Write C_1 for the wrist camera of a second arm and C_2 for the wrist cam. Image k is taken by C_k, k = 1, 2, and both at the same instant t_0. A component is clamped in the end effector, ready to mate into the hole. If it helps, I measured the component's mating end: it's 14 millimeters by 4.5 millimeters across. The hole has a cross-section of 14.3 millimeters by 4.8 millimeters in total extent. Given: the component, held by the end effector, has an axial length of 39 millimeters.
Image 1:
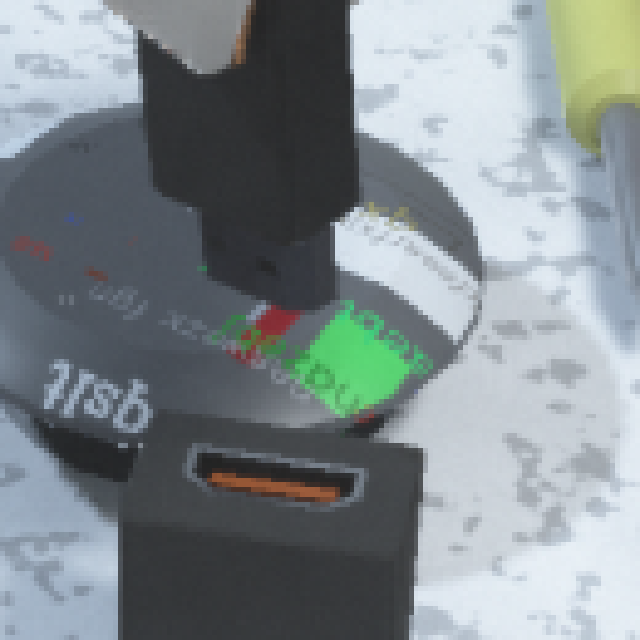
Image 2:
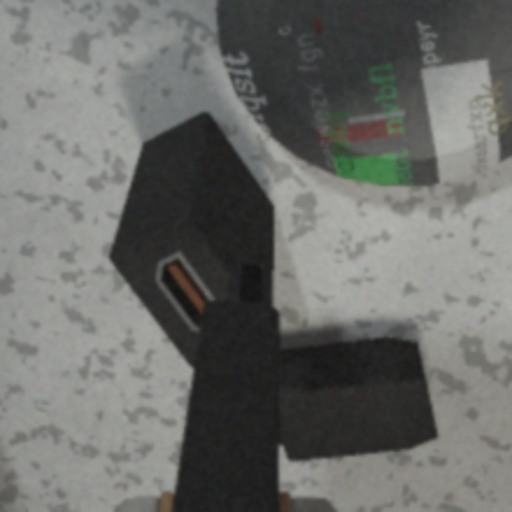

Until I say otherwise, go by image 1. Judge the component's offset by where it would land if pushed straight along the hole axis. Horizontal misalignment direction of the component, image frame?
left
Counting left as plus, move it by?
-1.6 mm
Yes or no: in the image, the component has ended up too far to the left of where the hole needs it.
Yes
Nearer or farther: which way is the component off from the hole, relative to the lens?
Farther
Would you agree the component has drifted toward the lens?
No
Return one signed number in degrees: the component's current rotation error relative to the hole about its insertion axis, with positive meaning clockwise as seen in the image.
33
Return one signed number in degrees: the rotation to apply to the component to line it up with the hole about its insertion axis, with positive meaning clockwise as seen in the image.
-33
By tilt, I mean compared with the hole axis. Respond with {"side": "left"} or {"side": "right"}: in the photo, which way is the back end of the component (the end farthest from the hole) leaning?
{"side": "left"}
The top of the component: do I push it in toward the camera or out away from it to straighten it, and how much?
In toward the camera, 5 degrees
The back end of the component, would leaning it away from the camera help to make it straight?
No
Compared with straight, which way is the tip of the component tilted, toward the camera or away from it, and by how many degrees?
Toward the camera, 5°
